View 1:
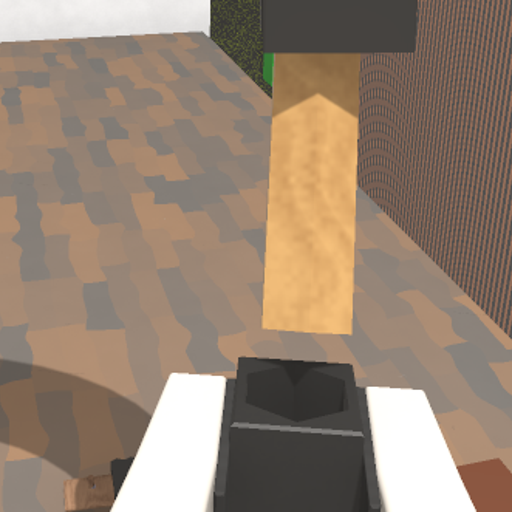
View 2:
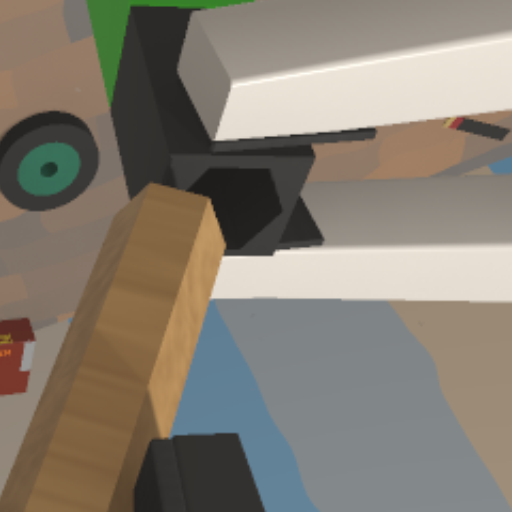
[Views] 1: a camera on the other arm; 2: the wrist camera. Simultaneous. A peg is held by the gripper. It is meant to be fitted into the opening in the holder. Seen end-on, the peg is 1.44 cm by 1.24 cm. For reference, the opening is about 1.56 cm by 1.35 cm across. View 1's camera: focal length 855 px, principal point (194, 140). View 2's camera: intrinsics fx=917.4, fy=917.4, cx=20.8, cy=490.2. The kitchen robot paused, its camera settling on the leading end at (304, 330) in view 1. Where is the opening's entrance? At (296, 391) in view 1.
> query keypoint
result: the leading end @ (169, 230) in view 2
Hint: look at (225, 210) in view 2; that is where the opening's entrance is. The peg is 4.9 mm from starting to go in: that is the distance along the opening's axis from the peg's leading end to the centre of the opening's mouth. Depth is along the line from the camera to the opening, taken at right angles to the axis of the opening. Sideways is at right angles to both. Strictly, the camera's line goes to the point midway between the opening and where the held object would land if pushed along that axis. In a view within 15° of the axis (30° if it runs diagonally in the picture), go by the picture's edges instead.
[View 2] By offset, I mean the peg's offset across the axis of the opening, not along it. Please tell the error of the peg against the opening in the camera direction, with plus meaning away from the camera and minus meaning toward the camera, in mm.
-4.7 mm
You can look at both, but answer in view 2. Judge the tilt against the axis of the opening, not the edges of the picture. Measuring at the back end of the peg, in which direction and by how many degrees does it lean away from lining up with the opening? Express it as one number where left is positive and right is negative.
+21°
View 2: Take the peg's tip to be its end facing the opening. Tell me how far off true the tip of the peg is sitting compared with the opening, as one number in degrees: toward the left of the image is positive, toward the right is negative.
-21°
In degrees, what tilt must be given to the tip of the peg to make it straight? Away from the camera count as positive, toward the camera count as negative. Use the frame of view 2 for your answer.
-11°
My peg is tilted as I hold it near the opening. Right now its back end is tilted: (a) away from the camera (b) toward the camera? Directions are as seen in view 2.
b
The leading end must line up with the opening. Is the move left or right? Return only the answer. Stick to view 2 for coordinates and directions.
Right
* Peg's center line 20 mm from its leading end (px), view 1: (310, 191)
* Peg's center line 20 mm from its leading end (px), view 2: (129, 343)
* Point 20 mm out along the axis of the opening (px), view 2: (259, 328)
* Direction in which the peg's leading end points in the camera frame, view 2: [0.31, -0.79, 0.53]
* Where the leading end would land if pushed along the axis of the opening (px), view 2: (163, 203)
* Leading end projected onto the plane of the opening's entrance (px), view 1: (303, 361)
